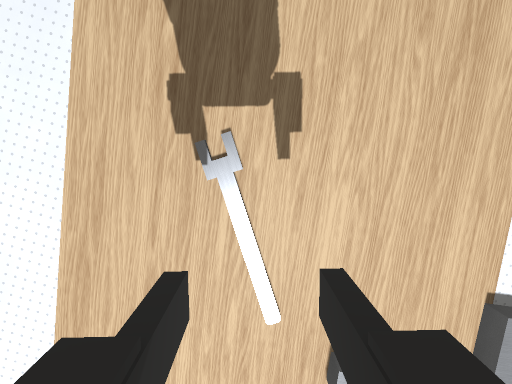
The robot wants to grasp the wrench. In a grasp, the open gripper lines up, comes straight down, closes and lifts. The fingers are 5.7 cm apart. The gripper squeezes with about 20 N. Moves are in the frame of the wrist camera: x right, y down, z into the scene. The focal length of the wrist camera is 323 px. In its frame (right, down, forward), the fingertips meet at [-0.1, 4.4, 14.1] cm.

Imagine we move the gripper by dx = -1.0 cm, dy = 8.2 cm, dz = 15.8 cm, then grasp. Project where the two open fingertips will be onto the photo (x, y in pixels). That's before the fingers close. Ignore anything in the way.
[213, 329] and [274, 327]

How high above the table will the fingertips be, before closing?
0.6 cm

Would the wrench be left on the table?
Yes.
